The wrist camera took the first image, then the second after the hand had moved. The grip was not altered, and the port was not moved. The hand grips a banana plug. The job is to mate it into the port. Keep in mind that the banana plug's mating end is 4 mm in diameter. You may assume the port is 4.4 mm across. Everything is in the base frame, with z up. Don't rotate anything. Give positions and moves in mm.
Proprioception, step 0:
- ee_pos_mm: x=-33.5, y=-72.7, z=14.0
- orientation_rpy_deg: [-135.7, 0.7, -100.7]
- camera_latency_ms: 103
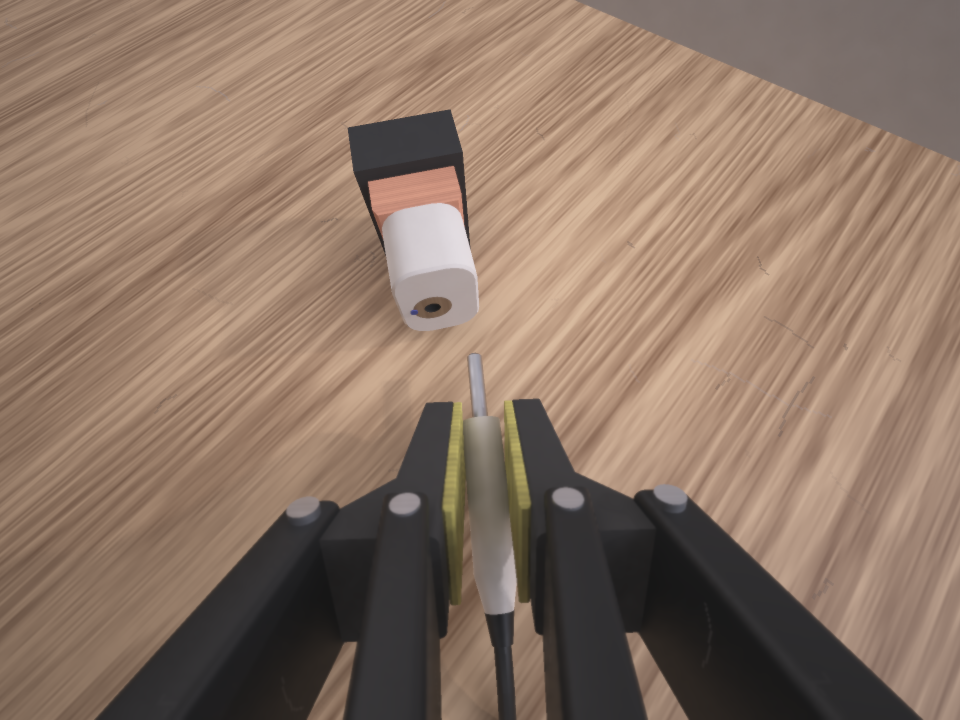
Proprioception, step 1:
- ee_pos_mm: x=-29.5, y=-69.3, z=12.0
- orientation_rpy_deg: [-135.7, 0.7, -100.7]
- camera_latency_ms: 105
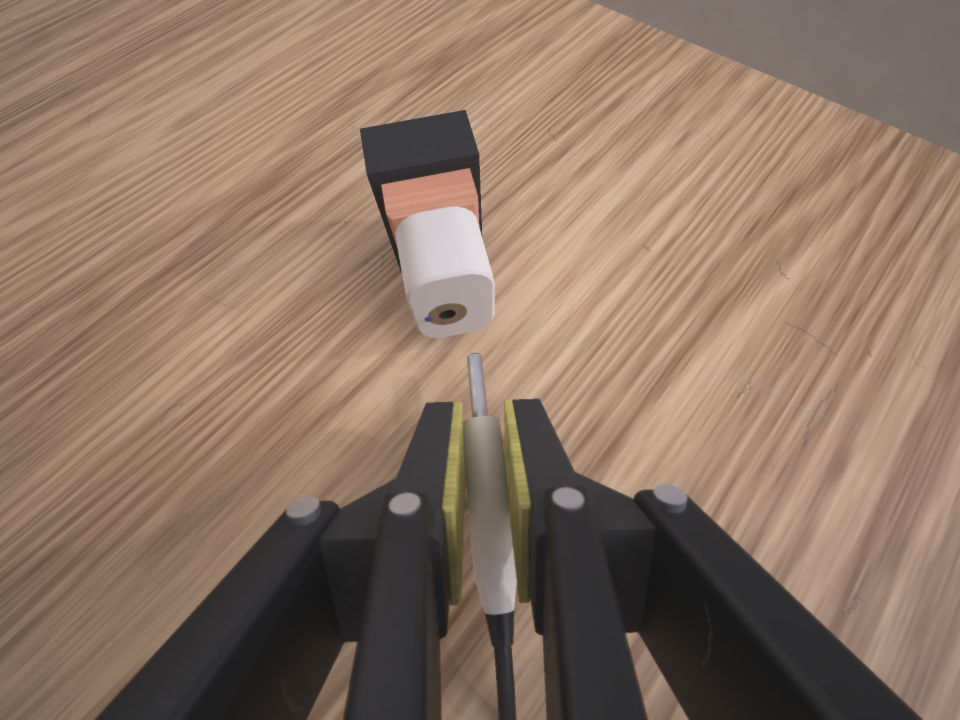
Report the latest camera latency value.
105 ms

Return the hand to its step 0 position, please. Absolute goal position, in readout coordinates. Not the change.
x=-33.5, y=-72.7, z=14.0
